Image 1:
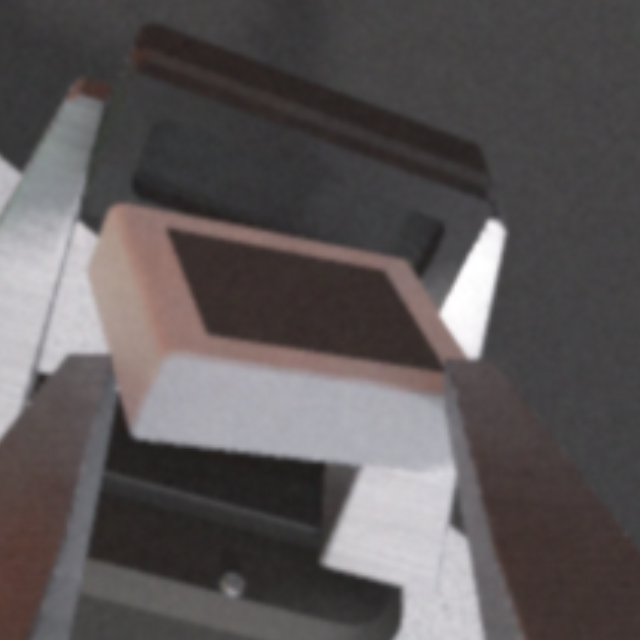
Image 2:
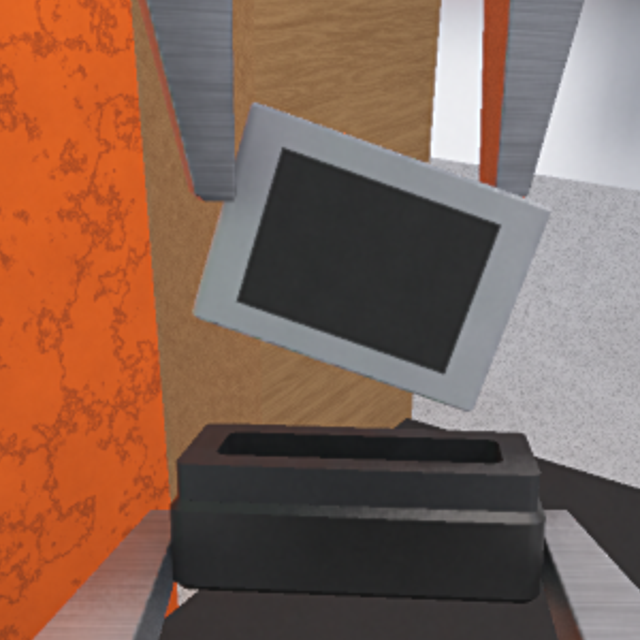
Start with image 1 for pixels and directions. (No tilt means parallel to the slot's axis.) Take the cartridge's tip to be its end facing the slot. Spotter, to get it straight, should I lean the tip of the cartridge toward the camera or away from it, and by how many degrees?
Away from the camera, 6.9°

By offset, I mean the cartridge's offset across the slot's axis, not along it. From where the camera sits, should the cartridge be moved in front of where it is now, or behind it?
in front

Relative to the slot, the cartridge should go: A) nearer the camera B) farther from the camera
A

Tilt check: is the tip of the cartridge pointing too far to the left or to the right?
left

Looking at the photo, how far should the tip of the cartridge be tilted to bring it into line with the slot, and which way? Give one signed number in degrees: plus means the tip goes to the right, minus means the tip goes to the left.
16.8°

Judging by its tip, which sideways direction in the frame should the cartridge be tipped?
Right

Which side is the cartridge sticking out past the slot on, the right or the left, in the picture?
left

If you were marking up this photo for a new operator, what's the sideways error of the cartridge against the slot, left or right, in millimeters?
Left, 5.5 mm

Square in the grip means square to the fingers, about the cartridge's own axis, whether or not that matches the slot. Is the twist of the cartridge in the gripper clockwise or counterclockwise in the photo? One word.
clockwise

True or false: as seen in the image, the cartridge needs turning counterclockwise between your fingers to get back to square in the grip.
True

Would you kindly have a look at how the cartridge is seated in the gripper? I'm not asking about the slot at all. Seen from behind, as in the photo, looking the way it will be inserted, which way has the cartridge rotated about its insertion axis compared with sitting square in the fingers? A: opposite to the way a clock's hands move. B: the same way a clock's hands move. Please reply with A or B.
B
